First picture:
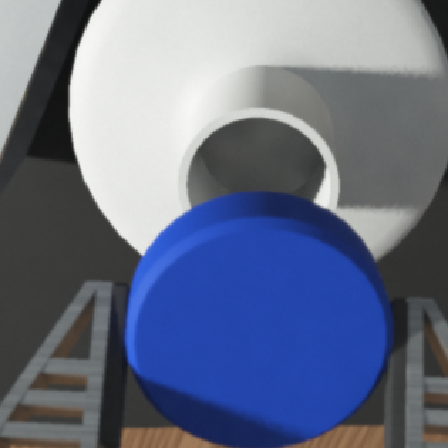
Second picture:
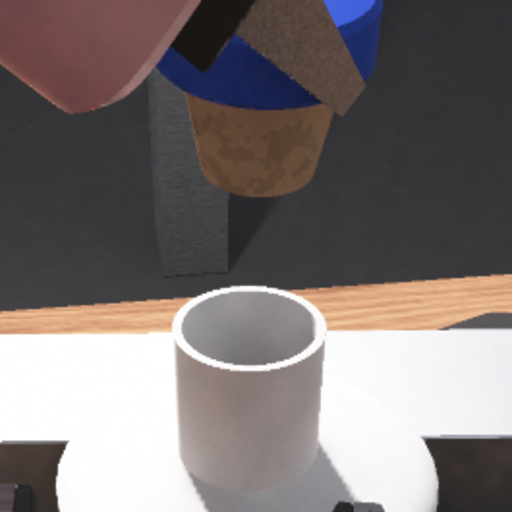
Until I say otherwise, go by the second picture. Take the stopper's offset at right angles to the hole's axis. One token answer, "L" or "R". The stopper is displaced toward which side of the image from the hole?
R
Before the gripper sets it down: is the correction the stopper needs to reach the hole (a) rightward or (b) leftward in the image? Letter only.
b
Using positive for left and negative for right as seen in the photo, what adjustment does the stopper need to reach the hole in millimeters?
+1 mm
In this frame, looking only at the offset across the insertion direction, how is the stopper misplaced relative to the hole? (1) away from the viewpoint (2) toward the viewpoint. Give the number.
1
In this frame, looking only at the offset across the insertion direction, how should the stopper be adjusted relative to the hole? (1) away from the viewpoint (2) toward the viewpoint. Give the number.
2
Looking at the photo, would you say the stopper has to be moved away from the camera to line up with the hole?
No
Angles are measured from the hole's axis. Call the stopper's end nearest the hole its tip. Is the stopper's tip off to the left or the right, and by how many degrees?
The left, 2°
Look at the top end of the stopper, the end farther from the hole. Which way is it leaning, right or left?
Right
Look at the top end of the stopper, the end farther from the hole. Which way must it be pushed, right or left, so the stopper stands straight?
Left
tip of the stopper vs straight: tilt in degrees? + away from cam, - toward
+4°
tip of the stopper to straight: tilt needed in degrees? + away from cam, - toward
-4°
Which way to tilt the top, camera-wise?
Away from the camera.
